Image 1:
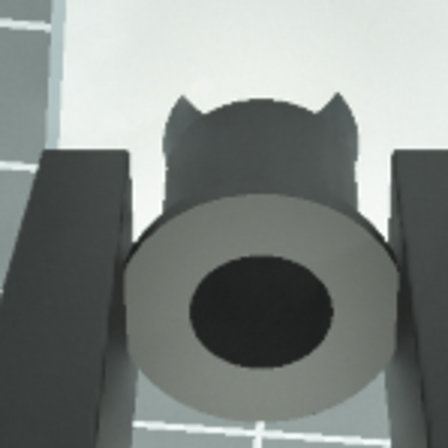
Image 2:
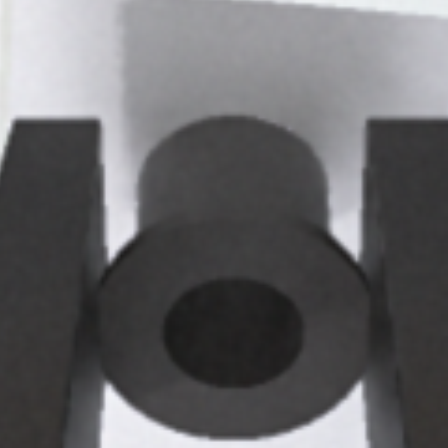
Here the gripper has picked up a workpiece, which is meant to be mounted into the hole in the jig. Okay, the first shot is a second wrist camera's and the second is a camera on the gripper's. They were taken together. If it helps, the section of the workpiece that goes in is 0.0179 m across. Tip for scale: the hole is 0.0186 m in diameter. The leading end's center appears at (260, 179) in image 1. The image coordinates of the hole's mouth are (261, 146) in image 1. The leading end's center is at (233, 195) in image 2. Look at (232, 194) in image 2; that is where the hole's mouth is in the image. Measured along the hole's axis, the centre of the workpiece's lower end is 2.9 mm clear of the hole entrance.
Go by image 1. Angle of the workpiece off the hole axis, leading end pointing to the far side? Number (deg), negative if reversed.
-1
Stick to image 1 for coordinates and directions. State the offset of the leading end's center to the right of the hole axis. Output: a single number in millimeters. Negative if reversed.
0
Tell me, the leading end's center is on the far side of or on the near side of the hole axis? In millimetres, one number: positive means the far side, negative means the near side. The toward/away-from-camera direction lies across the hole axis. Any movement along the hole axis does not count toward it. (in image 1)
2
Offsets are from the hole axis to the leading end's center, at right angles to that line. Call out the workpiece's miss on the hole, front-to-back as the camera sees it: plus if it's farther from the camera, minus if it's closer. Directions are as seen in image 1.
+2 mm
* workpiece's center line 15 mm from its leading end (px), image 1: (261, 274)
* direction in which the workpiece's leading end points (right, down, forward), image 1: [0.00, -0.52, 0.86]
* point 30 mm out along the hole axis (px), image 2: (231, 410)
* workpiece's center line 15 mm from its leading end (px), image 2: (233, 294)
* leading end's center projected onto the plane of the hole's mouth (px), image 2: (233, 178)
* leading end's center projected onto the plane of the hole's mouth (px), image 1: (260, 163)
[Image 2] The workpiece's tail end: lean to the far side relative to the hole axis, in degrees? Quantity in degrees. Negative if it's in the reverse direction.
-1
